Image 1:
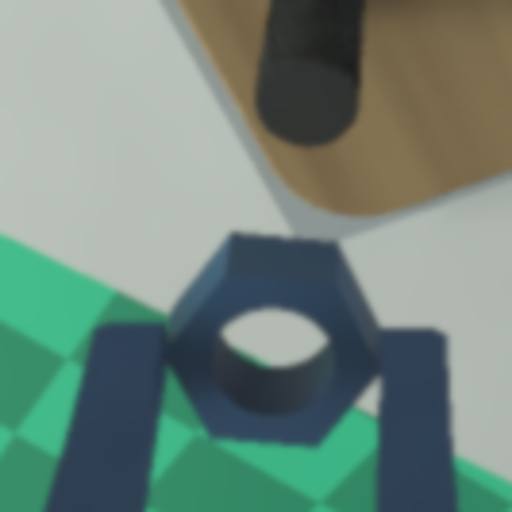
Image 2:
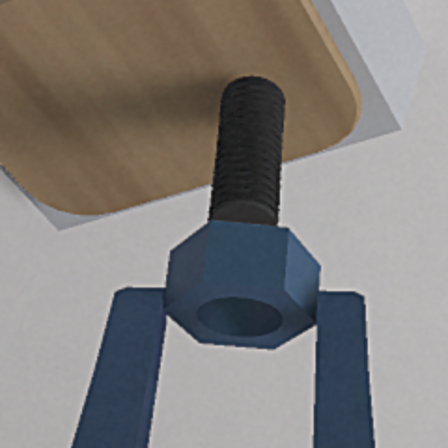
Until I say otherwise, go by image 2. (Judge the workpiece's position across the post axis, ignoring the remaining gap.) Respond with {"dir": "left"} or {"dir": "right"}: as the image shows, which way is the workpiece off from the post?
{"dir": "right"}
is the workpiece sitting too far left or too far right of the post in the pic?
too far right
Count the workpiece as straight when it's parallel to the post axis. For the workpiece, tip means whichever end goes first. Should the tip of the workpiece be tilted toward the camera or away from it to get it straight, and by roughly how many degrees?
Away from the camera, 9.3°
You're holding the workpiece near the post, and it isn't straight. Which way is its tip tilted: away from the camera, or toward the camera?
toward
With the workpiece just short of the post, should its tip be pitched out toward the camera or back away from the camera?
Back away from the camera
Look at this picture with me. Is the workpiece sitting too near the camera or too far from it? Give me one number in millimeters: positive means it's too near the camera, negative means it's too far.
+12.6 mm
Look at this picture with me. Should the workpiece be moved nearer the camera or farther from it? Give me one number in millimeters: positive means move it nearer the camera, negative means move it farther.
-12.6 mm
